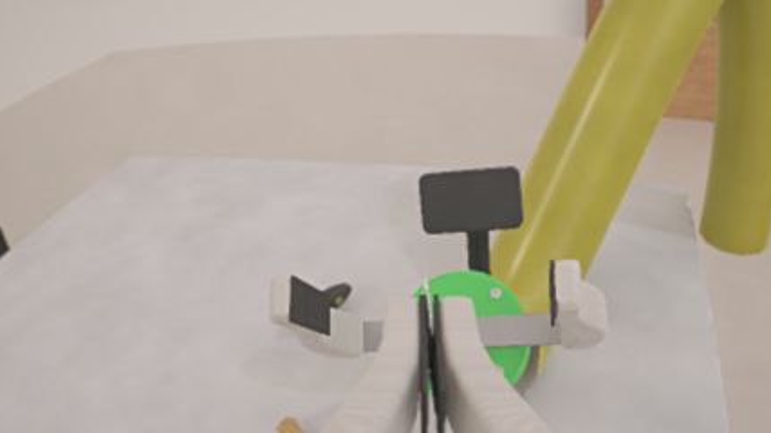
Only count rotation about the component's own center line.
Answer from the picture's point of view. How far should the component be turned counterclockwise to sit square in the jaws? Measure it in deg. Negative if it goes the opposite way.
-7
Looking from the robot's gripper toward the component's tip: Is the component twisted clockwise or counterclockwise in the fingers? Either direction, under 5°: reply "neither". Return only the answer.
Counterclockwise
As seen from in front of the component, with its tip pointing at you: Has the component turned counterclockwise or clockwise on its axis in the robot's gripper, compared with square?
Clockwise
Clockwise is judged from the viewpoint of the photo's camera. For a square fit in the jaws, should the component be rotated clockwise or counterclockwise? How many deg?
7° clockwise
